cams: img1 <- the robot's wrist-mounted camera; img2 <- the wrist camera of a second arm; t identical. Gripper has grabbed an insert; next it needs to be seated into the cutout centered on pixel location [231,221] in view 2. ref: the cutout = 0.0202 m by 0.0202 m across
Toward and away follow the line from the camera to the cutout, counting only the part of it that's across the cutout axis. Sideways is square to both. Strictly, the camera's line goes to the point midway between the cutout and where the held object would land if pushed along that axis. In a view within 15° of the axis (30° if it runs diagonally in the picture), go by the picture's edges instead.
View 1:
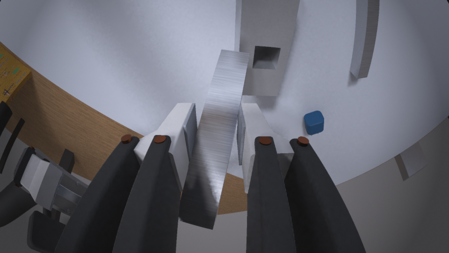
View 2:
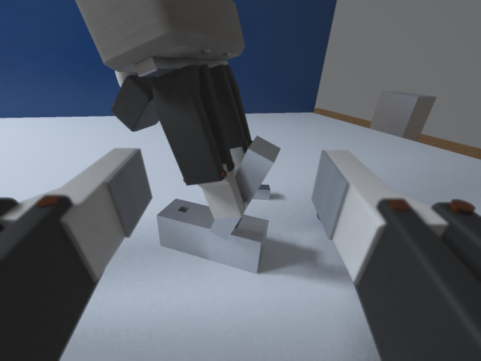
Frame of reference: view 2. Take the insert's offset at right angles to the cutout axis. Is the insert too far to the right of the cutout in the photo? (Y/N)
N
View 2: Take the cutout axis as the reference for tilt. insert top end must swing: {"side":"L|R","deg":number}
{"side":"L","deg":15}
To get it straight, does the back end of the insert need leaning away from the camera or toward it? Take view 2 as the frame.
Away from the camera
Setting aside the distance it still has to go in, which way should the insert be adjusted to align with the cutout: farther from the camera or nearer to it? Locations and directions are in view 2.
Farther
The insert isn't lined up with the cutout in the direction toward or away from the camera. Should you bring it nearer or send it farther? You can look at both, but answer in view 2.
Farther
